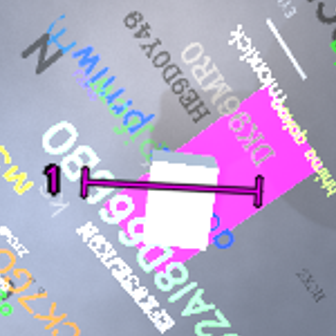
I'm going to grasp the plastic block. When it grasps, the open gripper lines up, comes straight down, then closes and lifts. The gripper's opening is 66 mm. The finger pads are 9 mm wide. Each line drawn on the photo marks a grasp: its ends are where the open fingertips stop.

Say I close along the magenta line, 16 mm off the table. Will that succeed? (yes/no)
yes
